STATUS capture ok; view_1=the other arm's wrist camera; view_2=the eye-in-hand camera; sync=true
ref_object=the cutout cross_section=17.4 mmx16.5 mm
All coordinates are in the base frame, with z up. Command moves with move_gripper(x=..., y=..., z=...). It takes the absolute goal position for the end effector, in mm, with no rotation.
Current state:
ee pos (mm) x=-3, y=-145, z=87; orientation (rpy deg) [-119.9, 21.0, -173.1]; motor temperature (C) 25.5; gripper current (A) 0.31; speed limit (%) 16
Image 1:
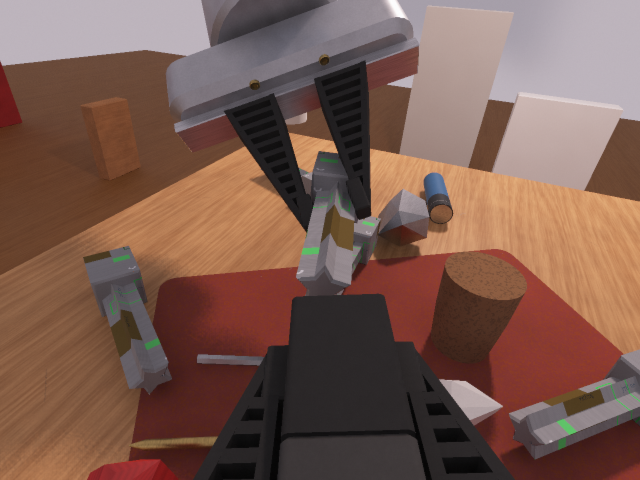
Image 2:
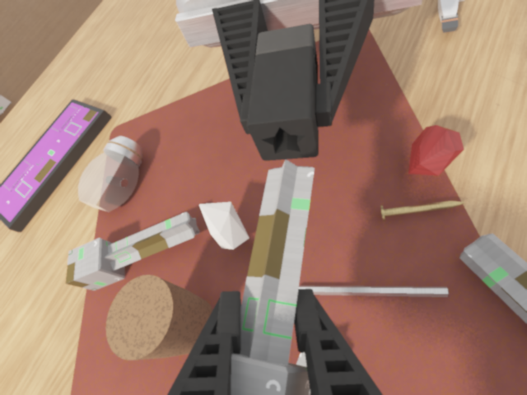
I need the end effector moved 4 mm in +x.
move_gripper(x=1, y=-145, z=87)
